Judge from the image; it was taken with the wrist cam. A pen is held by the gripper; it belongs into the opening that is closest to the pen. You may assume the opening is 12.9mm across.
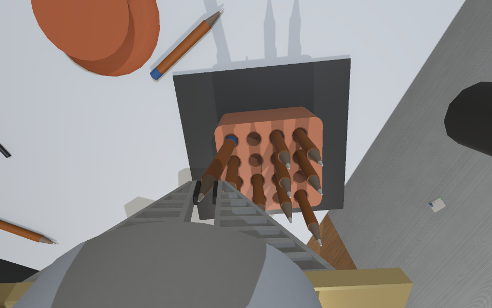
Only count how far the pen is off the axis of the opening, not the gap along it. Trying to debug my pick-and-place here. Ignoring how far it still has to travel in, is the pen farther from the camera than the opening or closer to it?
Closer
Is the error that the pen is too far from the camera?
No
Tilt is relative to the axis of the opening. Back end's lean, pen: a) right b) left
b
